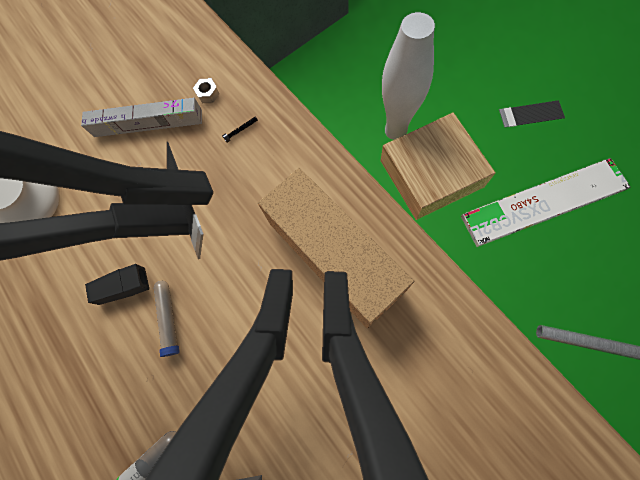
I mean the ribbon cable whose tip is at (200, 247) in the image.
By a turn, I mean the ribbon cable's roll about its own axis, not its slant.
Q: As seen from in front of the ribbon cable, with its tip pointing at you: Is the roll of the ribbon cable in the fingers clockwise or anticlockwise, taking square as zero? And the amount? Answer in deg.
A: Anticlockwise, 13.5°
